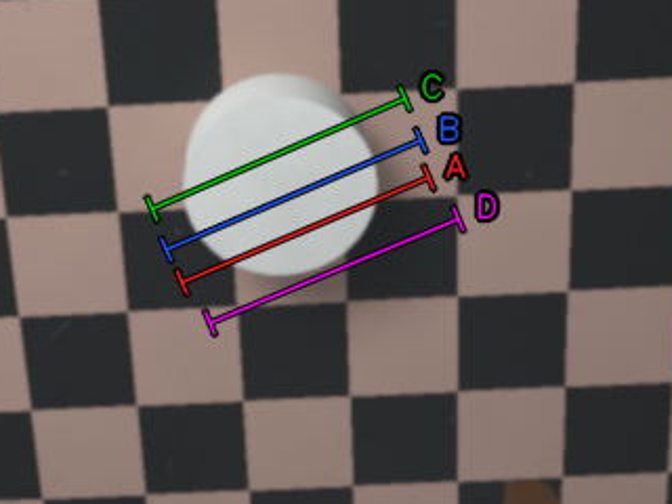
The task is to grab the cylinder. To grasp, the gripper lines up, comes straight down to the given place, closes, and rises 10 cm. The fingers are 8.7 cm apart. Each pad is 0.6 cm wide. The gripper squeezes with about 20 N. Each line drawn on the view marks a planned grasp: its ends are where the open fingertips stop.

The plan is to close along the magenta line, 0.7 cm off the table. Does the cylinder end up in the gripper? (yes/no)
no
